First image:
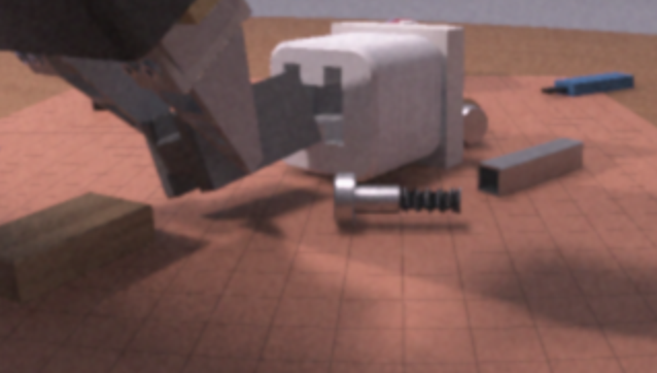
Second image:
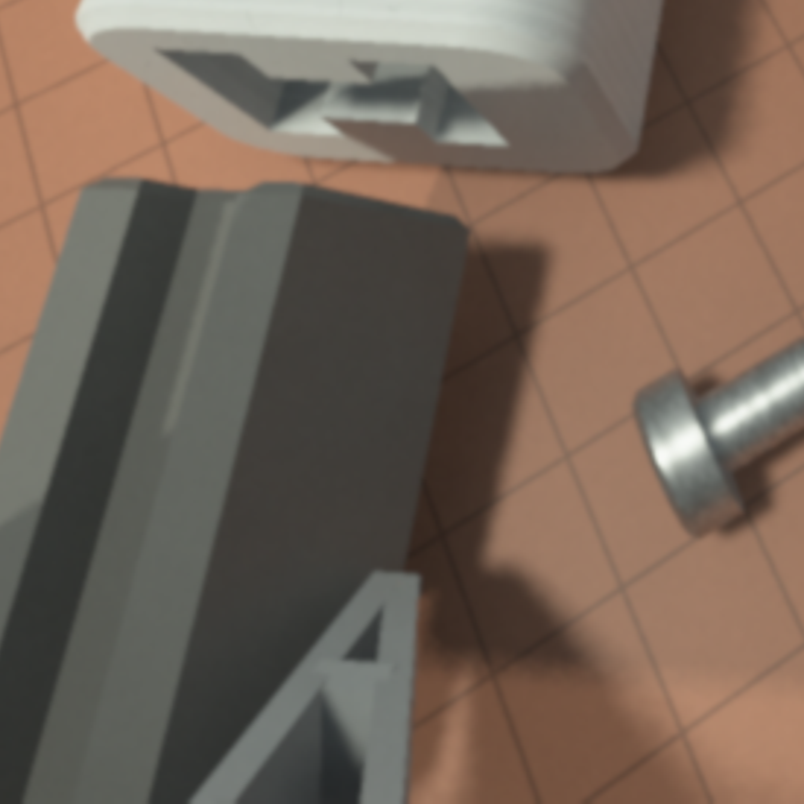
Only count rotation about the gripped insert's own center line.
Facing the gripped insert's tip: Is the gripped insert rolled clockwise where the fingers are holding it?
yes
